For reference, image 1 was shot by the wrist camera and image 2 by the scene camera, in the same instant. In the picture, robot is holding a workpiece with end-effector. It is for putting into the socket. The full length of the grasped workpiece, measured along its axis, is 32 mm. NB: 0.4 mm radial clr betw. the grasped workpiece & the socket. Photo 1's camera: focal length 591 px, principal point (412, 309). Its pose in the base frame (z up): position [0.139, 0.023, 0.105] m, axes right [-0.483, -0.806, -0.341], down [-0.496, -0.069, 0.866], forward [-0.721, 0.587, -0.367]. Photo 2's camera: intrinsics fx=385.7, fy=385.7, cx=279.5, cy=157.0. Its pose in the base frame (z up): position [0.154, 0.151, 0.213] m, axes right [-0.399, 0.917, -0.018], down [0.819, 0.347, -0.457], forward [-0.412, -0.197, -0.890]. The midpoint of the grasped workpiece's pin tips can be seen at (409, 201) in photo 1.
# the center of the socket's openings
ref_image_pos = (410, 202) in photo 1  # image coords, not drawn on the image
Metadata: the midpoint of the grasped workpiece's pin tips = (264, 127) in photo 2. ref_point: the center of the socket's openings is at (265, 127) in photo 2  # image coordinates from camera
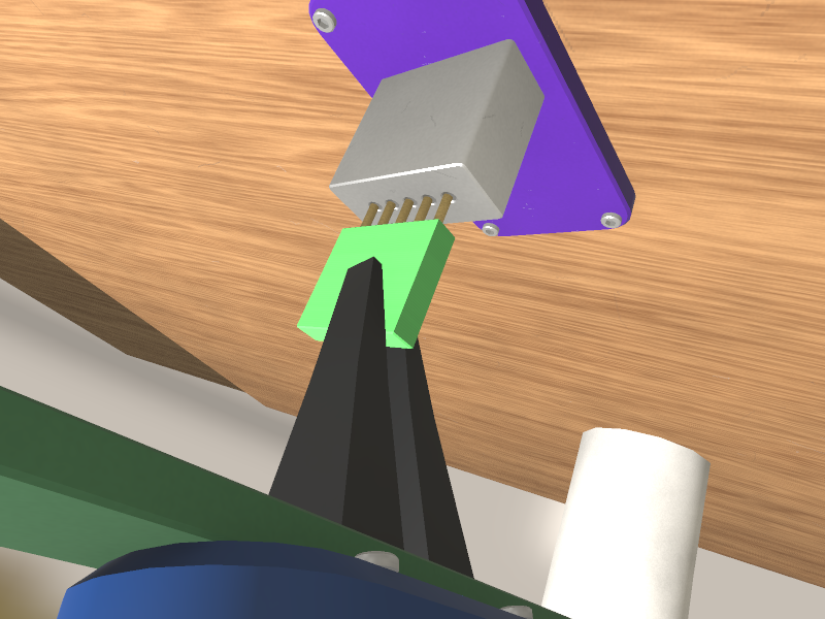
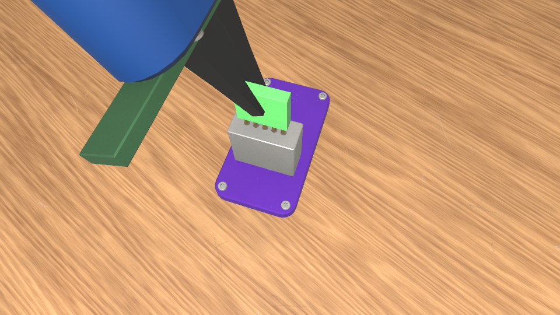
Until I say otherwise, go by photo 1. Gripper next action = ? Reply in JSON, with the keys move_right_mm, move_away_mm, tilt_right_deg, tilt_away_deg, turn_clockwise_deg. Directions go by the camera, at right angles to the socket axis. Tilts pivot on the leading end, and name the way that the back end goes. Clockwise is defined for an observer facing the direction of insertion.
{"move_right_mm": 0.2, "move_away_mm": 0.3, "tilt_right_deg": 0, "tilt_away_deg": 0, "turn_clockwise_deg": 0}
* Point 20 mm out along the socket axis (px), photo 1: (375, 283)
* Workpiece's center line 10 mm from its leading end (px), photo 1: (392, 241)
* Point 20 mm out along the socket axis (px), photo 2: (263, 105)
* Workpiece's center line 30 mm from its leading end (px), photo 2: (261, 93)
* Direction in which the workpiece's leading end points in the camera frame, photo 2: [0.02, 0.46, 0.89]
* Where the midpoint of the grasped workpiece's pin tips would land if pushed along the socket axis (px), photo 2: (264, 127)
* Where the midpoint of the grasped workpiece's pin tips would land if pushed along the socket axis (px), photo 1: (409, 201)
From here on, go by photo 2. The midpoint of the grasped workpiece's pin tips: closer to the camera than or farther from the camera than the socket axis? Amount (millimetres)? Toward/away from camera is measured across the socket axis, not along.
Closer, 0.3 mm
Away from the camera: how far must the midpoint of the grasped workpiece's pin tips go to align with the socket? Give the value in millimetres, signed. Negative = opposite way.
+0.3
